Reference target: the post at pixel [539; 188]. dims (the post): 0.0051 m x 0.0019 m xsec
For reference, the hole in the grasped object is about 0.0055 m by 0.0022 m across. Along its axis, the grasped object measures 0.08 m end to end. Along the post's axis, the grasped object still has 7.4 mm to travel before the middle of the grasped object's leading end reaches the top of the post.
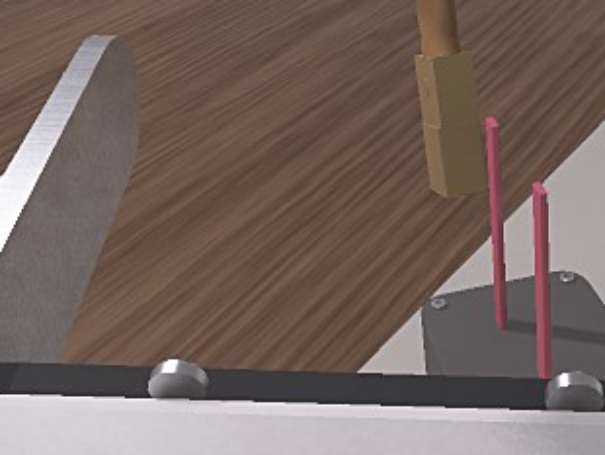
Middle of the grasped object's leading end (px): (459, 190)
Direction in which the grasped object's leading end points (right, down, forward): [0.13, 0.99, 0.08]
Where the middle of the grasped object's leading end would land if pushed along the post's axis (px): (461, 222)
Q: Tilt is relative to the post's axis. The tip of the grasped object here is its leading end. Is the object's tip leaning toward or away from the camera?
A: It's leaning toward the camera.
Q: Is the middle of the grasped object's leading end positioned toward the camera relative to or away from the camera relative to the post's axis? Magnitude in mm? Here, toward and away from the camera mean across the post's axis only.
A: 12.5 mm toward
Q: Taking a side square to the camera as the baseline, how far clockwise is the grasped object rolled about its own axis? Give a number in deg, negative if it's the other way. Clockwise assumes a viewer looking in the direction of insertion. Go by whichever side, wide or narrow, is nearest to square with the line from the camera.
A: -15
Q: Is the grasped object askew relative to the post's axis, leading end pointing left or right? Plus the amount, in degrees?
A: 4° right
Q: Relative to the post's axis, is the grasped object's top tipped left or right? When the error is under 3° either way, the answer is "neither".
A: Left
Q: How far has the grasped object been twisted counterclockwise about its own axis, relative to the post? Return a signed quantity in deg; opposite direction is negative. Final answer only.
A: 2
